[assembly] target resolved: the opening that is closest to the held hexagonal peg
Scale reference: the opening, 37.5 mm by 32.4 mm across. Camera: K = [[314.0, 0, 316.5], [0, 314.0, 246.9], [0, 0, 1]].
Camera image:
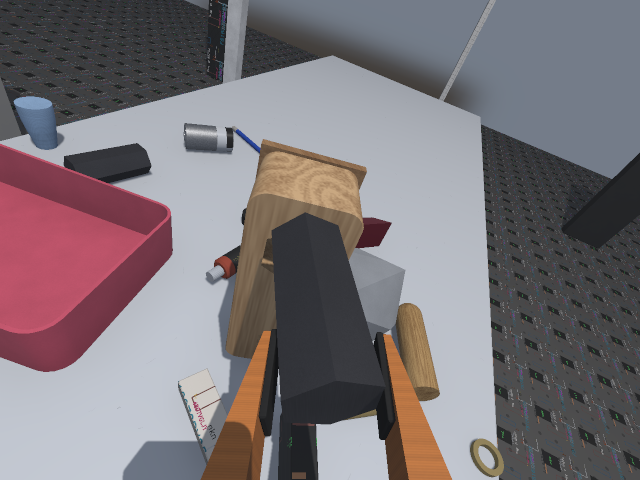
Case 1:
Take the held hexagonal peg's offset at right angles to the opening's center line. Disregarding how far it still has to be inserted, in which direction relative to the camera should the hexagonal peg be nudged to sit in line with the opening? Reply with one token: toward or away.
away
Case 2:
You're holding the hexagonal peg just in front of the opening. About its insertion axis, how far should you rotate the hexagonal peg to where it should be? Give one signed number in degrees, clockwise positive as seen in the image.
+14°
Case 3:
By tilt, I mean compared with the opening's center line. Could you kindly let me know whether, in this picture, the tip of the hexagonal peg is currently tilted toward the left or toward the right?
The tip is tilted toward the left.
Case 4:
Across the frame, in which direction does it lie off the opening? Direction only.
right
